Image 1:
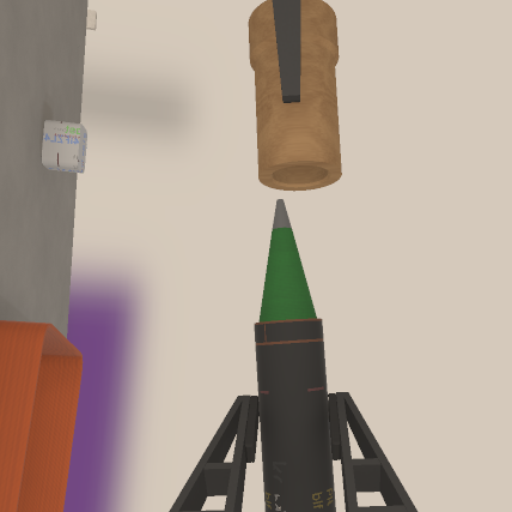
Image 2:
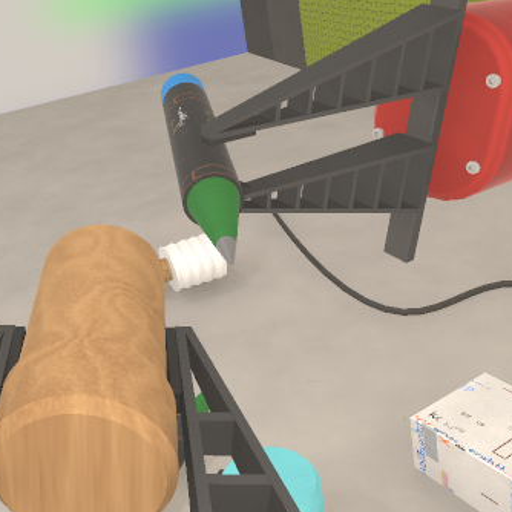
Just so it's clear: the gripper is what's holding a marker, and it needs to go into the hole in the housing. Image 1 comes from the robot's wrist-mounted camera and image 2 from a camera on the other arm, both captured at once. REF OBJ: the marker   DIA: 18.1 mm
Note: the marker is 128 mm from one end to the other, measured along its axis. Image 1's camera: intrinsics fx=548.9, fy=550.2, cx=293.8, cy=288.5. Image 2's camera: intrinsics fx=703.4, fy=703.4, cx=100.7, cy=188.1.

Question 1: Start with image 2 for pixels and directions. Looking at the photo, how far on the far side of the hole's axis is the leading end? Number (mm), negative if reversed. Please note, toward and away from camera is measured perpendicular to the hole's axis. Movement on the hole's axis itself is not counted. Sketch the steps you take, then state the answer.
Image 2: leading end at (231,262), hole at (103,277)
Image 1: leading end at (280,199), hole at (300,176)
Let g be the gap along the axis, d the offset away from image 2's camera, and s the offset to the right in image 2
s ≈ 30.6 mm
In image 2 it looks 7.6 mm out along the axis: 0.55 g - 0.82 d + 0.15 s = 7.6
In image 1 it looks 5.8 mm out along the axis: 0.94 g - 0.02 d - 0.35 s = 5.8
Solving: g = 17.7 mm, d = 8.2 mm
=> 8.2
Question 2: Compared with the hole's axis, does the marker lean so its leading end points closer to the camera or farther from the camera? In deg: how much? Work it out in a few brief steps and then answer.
Leading end at (231,262)
50 mm back along its center line: (206,175)
If it were straight, that would be at (215,178)
The difference has a component of 3.3 px closer to the camera
At about 2.88 px/mm, that's 3.3 / 2.88 = 1.1 mm
Its rear end leans asin(1.1 / 50) = 1° that way, so its leading end points farther from the camera
=> 1° farther
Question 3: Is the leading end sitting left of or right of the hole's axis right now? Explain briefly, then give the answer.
Leading end at (231,262), hole at (103,277)
Gap along the axis ≈ 17.7 mm
Pushed straight in, it lands at (238,303)
Its miss has a component of 134.6 px right
Scale that way ≈ 4.41 px/mm
Offset = 134.6 / 4.41 = 30.5 mm
=> right
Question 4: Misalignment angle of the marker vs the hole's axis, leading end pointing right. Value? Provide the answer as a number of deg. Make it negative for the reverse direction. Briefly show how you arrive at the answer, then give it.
Leading end at (231,262)
50 mm back along its center line: (206,175)
If it were straight, that would be at (215,178)
The difference has a component of 8.9 px left
At about 3.21 px/mm, that's 8.9 / 3.21 = 2.8 mm
Its rear end leans asin(2.8 / 50) = 3° that way, so its leading end points right
=> 3
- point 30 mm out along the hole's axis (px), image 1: (304,265)
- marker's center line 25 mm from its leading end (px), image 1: (286,291)
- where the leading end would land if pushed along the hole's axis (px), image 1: (277,137)
